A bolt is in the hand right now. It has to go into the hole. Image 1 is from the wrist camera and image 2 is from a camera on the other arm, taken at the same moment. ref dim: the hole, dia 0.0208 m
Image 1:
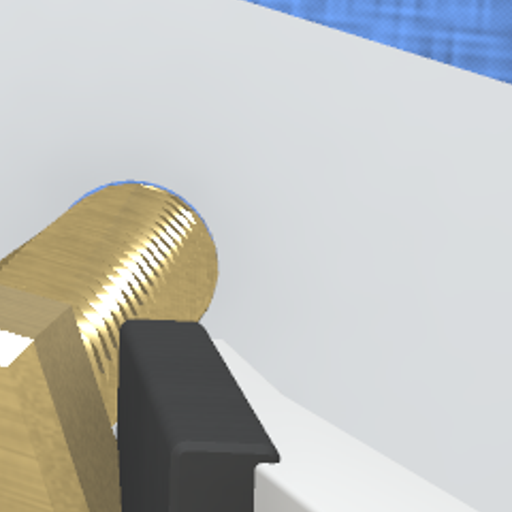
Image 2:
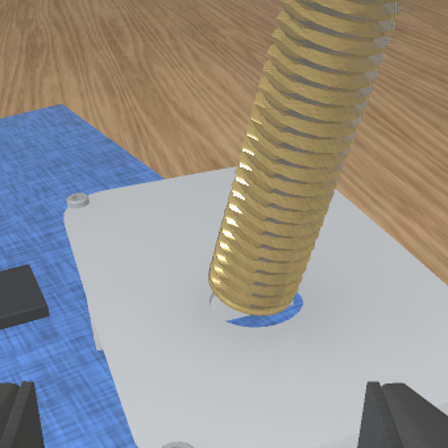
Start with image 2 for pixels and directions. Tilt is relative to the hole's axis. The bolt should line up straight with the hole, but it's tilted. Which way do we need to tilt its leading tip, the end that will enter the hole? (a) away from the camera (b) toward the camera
b
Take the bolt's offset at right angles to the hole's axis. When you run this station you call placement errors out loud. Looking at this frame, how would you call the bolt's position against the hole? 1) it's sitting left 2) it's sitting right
1
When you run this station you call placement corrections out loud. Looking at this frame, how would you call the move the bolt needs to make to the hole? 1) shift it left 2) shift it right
2
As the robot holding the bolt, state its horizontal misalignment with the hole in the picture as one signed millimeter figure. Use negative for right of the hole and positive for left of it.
+1.1 mm
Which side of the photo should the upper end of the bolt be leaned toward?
The left.
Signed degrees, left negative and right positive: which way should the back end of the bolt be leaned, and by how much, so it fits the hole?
-15°
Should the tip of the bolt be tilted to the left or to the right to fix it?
The tip should be tilted to the right.
